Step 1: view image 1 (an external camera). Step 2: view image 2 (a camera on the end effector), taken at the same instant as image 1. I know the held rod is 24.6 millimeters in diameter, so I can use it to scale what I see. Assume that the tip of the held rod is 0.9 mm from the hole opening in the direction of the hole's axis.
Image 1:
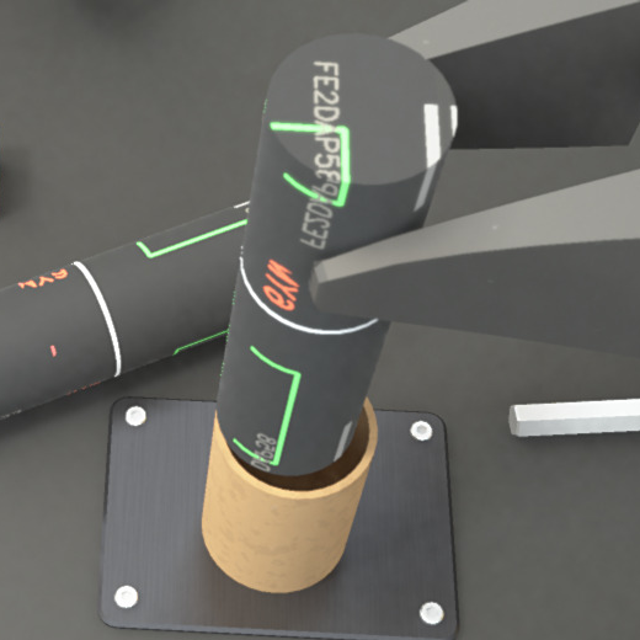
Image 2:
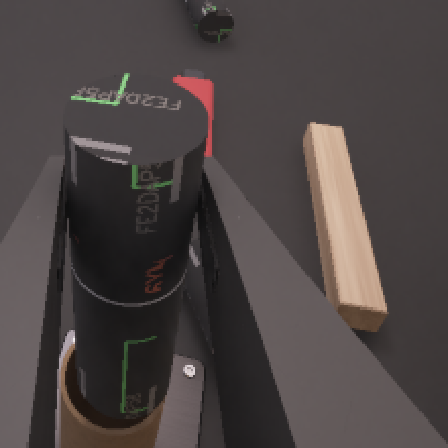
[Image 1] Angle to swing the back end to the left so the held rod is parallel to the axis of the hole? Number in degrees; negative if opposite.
1
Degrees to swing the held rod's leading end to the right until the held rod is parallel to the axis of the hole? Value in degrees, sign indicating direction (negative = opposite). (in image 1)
1
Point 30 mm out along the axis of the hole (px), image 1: [316, 333]
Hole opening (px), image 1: [296, 425]
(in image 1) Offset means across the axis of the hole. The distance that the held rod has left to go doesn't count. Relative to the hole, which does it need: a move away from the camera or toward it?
toward
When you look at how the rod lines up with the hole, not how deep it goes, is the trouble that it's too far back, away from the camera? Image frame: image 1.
Yes
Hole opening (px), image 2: [113, 376]
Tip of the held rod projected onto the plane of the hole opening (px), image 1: [285, 414]
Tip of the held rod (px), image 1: [286, 411]
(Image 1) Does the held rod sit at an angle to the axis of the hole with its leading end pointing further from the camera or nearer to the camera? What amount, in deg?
2 degrees further
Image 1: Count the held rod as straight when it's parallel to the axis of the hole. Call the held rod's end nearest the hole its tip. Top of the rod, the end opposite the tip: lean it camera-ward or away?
Away
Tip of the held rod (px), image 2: [123, 370]
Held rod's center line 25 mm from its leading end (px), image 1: [303, 340]
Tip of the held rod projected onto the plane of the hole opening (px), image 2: [123, 372]
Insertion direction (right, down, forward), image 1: [-0.02, 0.54, 0.84]
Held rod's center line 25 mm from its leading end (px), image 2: [126, 316]
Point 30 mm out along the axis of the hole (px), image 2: [121, 311]
